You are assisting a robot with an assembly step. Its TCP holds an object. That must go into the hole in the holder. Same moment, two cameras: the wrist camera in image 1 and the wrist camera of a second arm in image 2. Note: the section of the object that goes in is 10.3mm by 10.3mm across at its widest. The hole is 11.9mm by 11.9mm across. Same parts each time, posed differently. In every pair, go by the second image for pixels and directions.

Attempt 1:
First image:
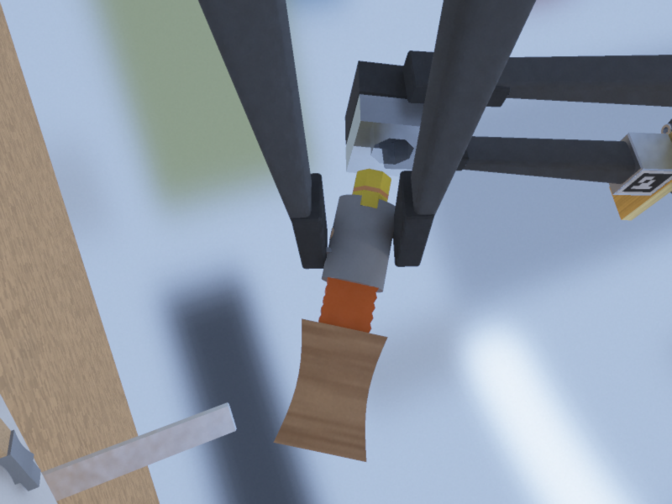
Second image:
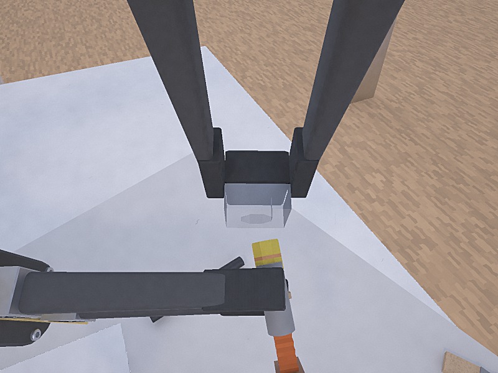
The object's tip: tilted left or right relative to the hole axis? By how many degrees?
left, 10°
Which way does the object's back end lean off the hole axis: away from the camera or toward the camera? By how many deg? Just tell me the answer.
away, 11°
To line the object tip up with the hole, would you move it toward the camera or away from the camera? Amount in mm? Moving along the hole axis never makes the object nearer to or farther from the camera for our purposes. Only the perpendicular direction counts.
toward, 5.5 mm

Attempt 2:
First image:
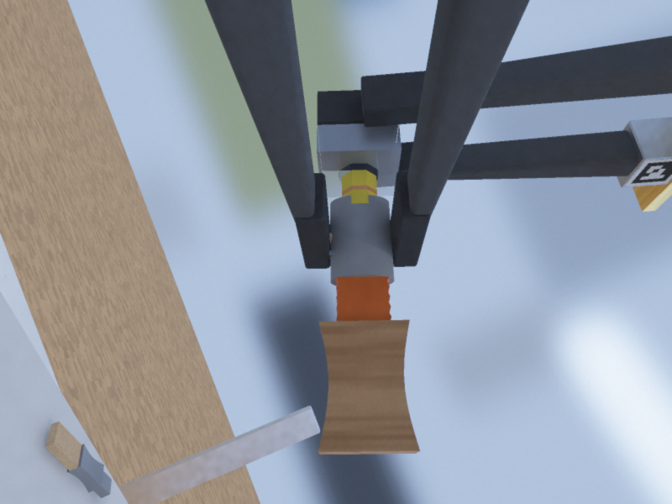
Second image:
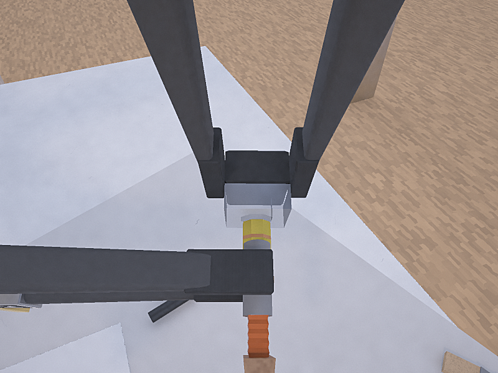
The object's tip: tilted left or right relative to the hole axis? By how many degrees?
0°
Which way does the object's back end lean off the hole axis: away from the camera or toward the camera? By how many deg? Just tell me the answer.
0°
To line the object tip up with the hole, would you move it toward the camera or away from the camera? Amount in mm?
0.0 mm

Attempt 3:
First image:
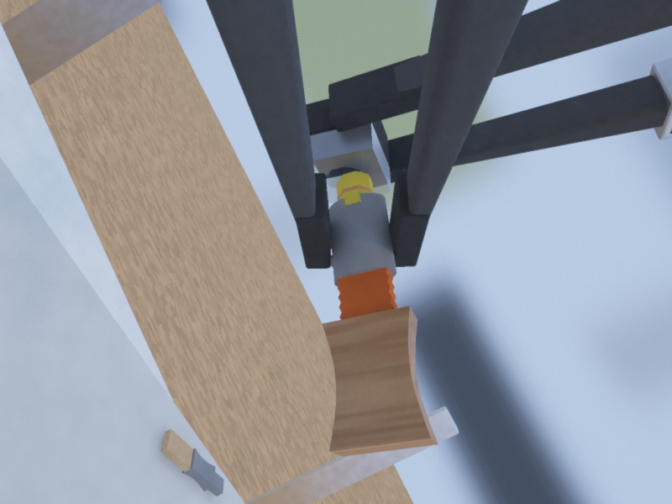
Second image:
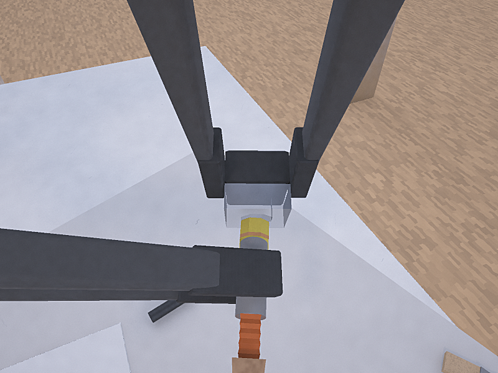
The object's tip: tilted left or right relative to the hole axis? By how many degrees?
right, 3°
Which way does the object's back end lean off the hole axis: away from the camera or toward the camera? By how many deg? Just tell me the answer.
toward, 5°
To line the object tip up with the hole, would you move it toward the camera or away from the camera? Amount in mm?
away, 3.1 mm
